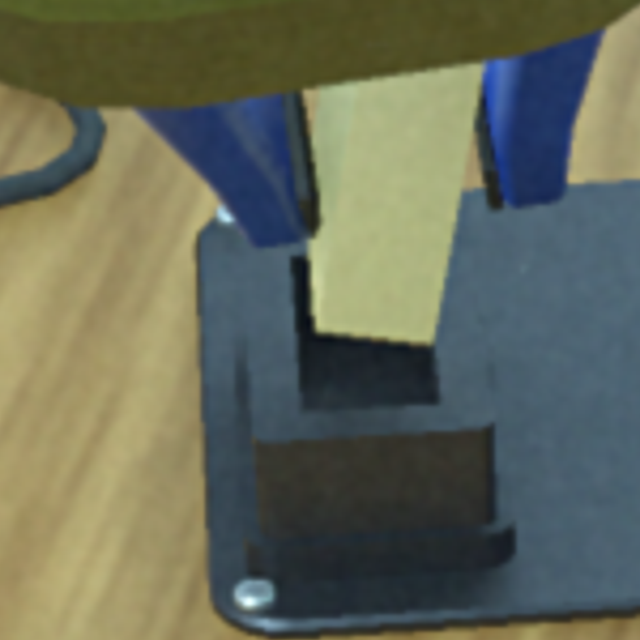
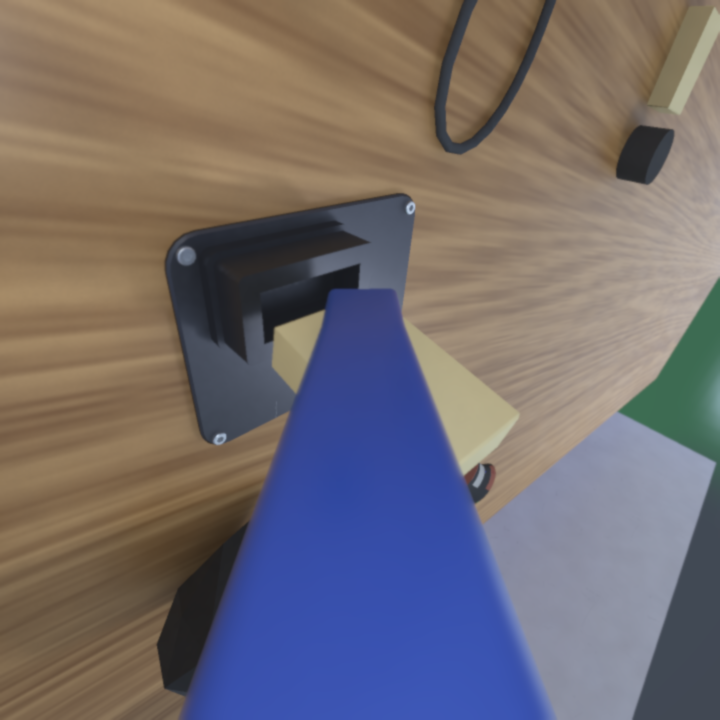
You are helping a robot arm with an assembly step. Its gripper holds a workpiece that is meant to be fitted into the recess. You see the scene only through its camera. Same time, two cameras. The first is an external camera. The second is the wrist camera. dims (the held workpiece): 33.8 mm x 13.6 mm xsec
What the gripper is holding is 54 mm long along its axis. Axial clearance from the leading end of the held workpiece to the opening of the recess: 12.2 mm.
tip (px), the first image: (366, 266)
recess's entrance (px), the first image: (363, 328)
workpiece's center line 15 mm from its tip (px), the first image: (385, 155)
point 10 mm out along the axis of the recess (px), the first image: (359, 256)
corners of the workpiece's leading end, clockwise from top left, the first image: (309, 191), (410, 203), (426, 344), (320, 332)
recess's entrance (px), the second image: (314, 301)
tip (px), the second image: (323, 326)
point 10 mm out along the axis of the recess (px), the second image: (335, 314)
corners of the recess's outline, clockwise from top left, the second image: (260, 293), (360, 263), (357, 308), (264, 344)
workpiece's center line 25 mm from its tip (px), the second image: (383, 383)
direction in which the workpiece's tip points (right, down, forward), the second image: [-0.65, -0.62, 0.45]
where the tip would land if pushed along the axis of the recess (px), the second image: (297, 309)
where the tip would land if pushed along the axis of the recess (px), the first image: (371, 354)
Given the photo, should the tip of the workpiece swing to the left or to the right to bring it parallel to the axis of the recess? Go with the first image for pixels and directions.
right
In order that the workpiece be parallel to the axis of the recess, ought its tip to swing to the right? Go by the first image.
yes
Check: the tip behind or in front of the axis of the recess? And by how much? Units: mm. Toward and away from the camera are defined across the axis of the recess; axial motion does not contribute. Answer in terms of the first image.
in front, 6.2 mm
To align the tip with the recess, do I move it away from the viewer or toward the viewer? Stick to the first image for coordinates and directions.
away
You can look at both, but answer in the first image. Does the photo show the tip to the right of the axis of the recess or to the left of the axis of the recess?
right
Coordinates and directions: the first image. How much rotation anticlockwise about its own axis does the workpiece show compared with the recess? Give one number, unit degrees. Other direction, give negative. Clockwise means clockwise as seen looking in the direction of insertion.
0
